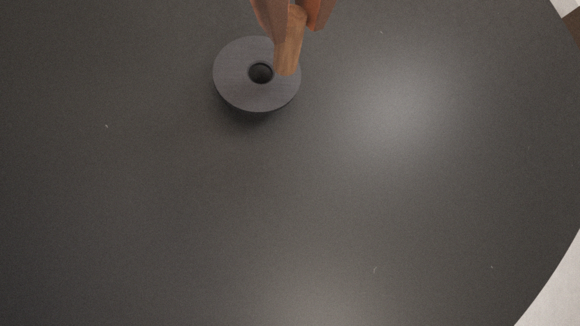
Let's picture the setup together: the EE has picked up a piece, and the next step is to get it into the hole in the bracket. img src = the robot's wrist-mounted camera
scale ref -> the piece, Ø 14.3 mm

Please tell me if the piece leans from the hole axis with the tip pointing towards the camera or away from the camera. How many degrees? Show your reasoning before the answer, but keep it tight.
If it were straight, the piece would be seen about 33° from end-on
It's seen about 32° from end-on
Its upper end leans 33 - 32 = 1° towards the camera, so its tip points away from the camera
Answer: away, 1°
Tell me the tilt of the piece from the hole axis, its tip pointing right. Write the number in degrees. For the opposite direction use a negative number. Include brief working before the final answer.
Tip at (284, 65)
30 mm back along its center line: (288, 35)
If it were straight, that would be at (295, 36)
The difference has a component of 6.7 px left
At about 1.98 px/mm, that's 6.7 / 1.98 = 3.4 mm
Its upper end leans asin(3.4 / 30) = 7° that way, so its tip points right
Answer: 7
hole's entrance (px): (260, 72)
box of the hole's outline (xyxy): [248, 61, 272, 82]
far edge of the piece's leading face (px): (287, 56)
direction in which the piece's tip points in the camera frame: [-0.08, 0.21, 0.97]
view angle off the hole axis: 30°
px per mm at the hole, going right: 1.6
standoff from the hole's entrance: 16.3 mm
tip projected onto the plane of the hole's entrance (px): (280, 78)
